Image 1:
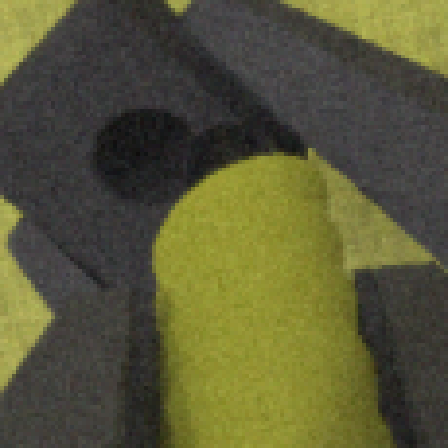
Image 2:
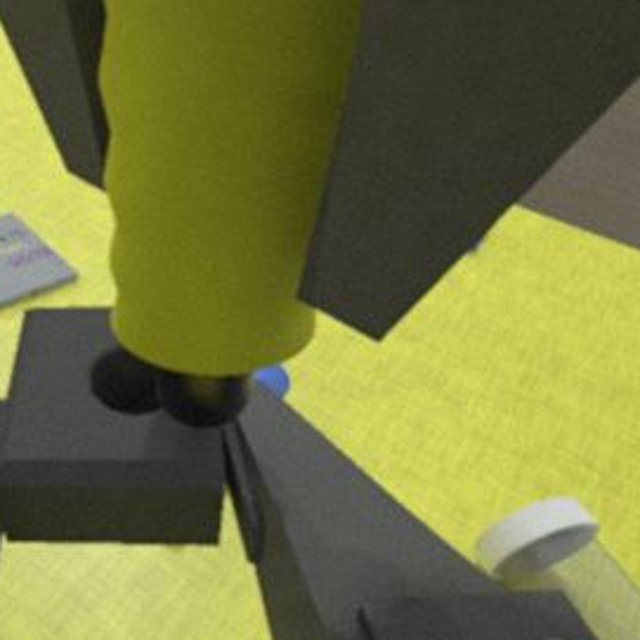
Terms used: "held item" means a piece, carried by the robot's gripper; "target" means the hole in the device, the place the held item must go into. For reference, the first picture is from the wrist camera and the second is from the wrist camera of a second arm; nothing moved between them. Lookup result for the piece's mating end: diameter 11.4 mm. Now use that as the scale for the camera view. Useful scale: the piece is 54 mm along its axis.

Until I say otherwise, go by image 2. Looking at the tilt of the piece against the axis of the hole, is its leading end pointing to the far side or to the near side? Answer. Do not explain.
far side
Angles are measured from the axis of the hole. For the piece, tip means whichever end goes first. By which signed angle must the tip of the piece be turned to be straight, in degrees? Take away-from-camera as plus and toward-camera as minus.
-8°
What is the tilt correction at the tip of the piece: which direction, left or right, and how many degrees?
Right, 2°
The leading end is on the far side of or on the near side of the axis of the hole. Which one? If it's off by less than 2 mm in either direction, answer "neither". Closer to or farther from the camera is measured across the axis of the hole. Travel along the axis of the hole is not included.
near side
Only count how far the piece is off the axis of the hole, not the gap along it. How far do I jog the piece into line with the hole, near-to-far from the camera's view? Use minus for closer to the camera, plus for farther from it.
+6 mm
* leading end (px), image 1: [230, 164]
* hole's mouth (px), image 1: [148, 160]
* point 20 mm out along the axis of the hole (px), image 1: [122, 248]
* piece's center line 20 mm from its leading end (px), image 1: [244, 269]
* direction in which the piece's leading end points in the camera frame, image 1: [-0.04, -0.57, 0.82]
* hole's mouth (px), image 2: [136, 376]
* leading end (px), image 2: [201, 391]
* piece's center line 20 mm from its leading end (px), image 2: [217, 276]
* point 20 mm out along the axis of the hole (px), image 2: [130, 253]
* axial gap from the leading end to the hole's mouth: 4 mm
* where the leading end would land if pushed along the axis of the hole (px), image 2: [200, 410]
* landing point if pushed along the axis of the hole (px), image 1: [232, 150]
